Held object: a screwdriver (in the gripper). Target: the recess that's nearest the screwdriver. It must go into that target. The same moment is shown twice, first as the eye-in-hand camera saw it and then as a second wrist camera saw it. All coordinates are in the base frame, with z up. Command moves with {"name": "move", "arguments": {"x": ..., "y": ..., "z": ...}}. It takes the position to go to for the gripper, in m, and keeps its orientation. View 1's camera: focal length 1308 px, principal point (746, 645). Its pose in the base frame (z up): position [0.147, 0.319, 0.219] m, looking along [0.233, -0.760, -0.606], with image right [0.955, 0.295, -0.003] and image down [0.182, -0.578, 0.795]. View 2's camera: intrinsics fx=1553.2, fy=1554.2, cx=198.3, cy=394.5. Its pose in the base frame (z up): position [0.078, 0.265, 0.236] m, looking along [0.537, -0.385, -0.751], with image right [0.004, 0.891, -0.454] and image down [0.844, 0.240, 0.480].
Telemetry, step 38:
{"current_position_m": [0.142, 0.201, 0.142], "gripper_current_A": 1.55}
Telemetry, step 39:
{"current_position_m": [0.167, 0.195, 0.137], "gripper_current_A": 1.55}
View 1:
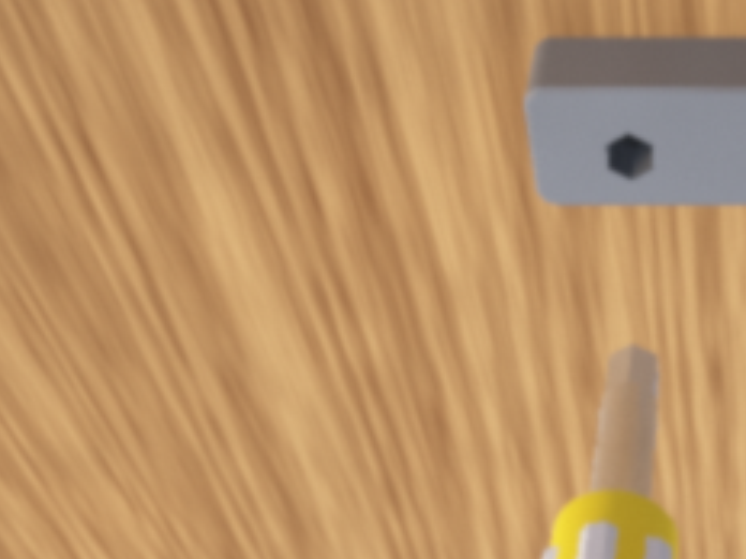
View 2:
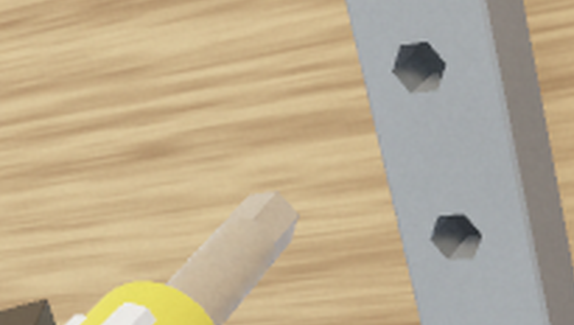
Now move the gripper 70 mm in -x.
{"name": "move", "arguments": {"x": 0.097, "y": 0.195, "z": 0.137}}
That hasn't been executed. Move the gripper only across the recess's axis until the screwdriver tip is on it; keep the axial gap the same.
{"name": "move", "arguments": {"x": 0.163, "y": 0.197, "z": 0.137}}
